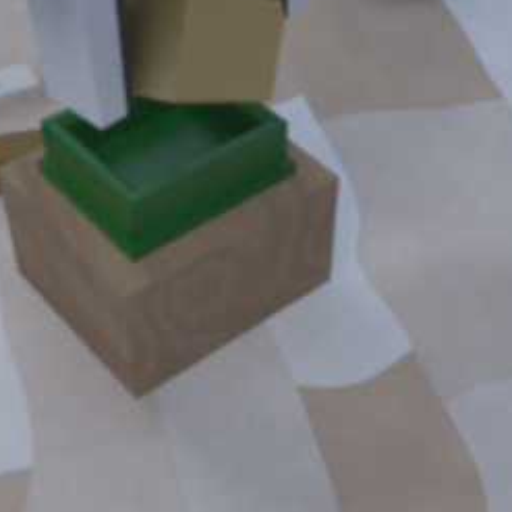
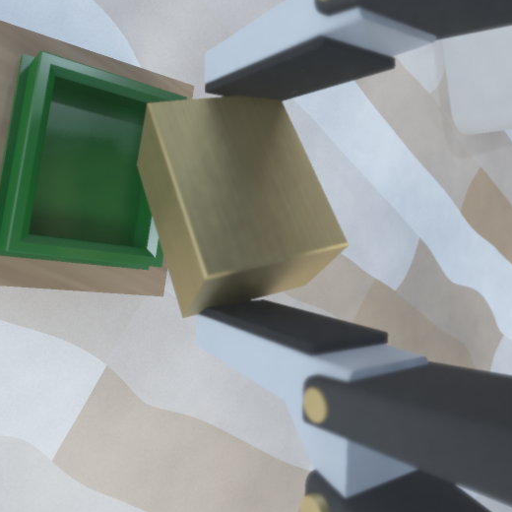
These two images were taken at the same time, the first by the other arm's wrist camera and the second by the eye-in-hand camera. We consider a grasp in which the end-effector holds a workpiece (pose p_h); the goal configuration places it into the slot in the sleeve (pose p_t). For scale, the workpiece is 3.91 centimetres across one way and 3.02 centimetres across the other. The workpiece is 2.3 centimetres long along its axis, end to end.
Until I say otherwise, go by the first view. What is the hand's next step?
Swing the workpiece's tail end 11 deg to the left and 31 deg toward the viewer, pivoting on its leading end. Roll it 16 deg clockwise, as seen from its tail end. Move the workpiece 1.9 mm to the left and 23.8 mm away from the viewer. Then slide it straight in.
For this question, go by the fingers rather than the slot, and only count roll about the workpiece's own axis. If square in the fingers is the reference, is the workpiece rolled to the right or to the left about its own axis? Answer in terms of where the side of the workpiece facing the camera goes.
Right
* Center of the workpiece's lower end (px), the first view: (170, 90)
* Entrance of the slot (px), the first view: (163, 119)
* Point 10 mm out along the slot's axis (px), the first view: (161, 88)
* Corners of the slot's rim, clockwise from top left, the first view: (64, 121), (189, 63), (262, 118), (134, 183)
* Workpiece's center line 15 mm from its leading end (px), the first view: (178, 22)
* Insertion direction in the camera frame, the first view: [0.00, 0.70, 0.71]
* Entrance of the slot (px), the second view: (106, 166)
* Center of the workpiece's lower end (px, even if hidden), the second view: (219, 225)
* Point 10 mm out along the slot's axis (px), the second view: (119, 163)
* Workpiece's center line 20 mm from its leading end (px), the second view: (242, 180)
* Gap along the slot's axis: 26.5 mm
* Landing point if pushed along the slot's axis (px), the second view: (170, 222)
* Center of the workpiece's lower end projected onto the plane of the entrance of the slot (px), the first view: (175, 180)
